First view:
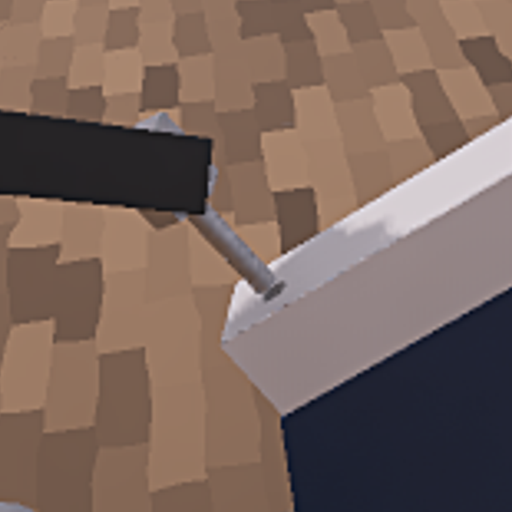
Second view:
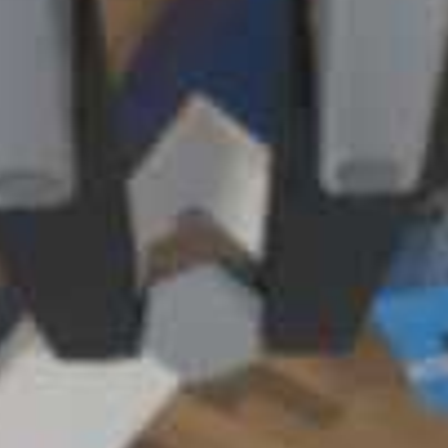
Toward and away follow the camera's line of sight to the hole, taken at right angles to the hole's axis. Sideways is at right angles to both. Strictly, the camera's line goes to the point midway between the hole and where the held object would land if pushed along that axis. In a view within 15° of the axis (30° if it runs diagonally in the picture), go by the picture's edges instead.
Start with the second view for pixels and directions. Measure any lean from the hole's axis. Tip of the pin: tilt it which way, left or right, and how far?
2° to the right

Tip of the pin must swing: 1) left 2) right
2

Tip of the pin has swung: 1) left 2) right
1

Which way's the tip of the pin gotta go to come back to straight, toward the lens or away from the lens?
Toward

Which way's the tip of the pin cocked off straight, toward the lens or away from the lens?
Away
